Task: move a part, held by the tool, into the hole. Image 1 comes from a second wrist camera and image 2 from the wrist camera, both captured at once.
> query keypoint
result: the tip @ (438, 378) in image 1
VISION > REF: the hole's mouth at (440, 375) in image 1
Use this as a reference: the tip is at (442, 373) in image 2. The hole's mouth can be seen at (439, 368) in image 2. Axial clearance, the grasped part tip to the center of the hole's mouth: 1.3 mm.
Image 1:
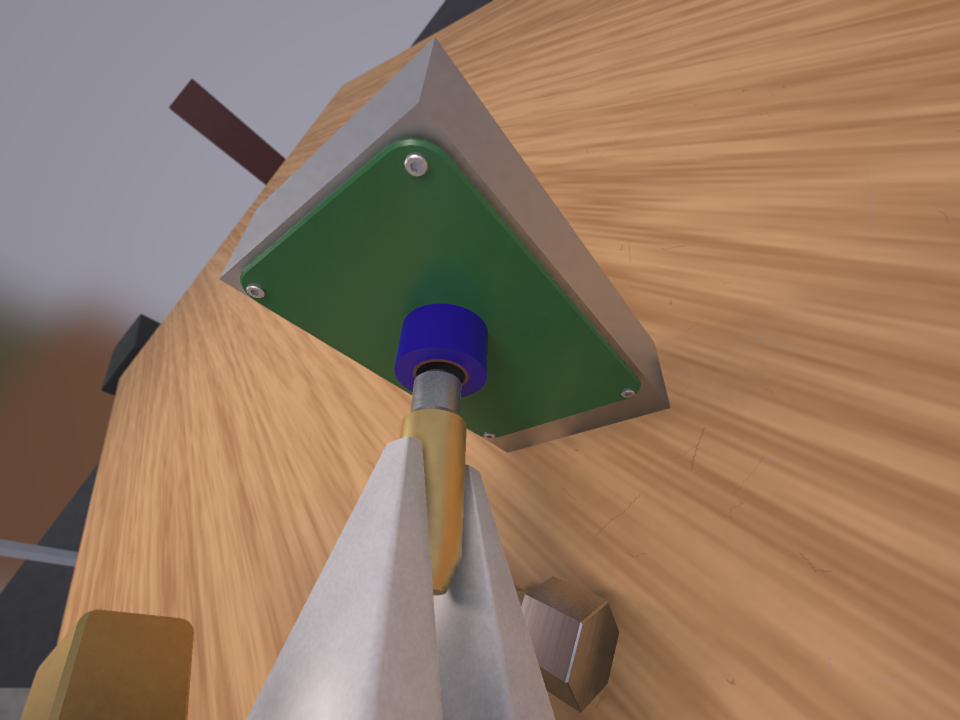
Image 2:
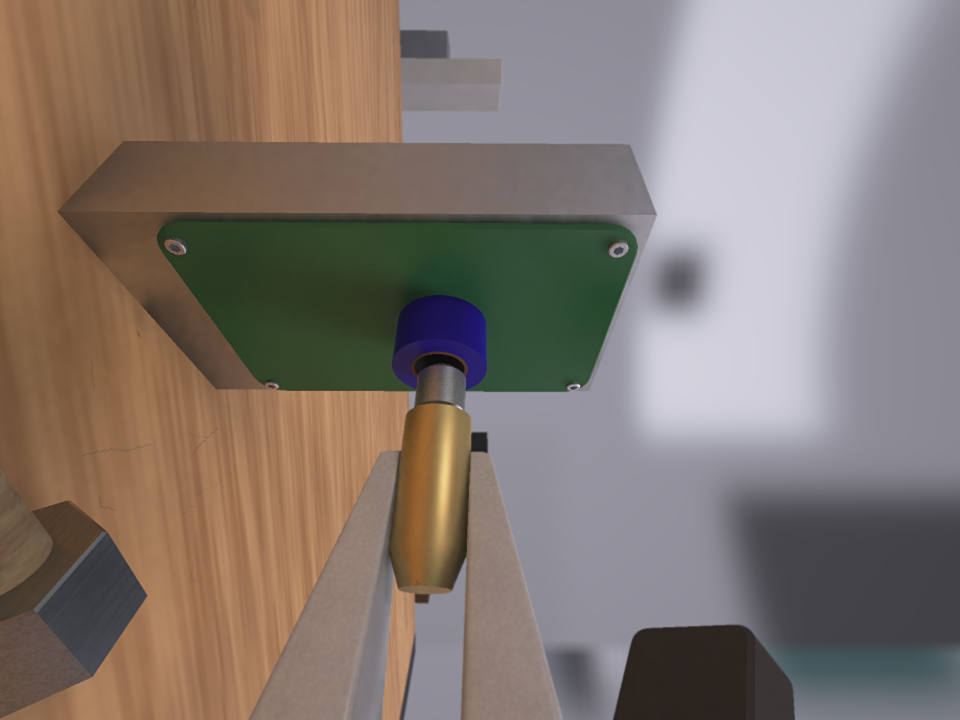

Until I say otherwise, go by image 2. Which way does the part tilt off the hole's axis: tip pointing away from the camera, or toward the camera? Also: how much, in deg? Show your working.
Tip at (442, 373)
50 mm back along its center line: (425, 581)
If it were straight, that would be at (428, 580)
The difference has a component of 0.7 px away from the camera
At about 0.92 px/mm, that's 0.7 / 0.92 = 0.8 mm
Its rear end leans asin(0.8 / 50) = 1° that way, so its tip points toward the camera
=> 1 degree toward
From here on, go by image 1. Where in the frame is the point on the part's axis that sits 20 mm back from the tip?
(432, 446)
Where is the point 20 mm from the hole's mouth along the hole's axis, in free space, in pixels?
(433, 442)
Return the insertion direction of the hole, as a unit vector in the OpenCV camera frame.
[0.04, -0.81, 0.58]
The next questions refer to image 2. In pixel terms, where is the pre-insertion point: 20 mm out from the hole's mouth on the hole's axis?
(434, 436)
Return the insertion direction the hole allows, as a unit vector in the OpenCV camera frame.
[0.00, -0.81, 0.59]
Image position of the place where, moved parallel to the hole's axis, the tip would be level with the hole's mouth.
(442, 368)
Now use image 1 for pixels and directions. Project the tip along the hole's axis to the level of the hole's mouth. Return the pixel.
(438, 374)
